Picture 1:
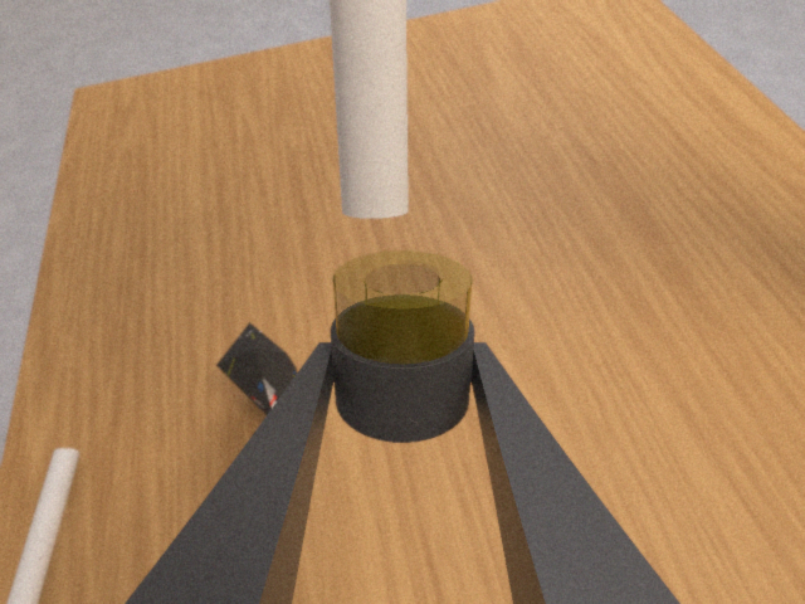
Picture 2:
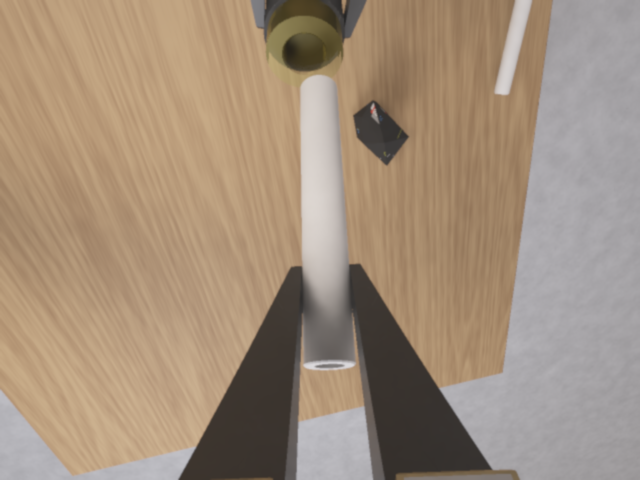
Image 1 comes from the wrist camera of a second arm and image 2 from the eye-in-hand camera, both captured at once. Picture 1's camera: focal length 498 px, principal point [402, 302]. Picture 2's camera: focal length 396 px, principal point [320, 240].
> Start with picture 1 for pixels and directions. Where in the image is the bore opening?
[402, 275]
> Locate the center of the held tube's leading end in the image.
[375, 211]
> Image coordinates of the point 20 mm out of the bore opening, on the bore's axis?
[402, 189]
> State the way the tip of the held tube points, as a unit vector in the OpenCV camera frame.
[0.01, 0.93, 0.37]
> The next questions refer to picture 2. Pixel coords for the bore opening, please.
[304, 54]
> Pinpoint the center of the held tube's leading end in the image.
[318, 90]
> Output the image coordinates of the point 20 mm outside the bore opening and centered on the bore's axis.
[305, 86]
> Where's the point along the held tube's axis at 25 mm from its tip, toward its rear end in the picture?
[320, 138]
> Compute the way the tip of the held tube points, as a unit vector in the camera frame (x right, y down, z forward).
[-0.03, -0.90, 0.44]
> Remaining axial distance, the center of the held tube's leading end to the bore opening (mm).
13 mm
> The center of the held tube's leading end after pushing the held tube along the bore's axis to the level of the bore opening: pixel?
[317, 69]
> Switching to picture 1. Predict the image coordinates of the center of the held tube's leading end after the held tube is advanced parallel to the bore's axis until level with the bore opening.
[376, 265]
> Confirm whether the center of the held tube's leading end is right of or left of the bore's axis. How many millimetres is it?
6 mm left
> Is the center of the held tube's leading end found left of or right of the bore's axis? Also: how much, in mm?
6 mm left
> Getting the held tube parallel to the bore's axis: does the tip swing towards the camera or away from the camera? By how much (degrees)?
6° away
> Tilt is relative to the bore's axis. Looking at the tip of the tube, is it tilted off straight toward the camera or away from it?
Toward
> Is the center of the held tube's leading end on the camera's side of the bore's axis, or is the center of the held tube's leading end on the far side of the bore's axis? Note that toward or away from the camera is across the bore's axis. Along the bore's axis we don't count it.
far side
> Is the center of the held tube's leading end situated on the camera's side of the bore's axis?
no
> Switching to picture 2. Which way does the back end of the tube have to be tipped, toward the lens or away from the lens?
Toward the lens
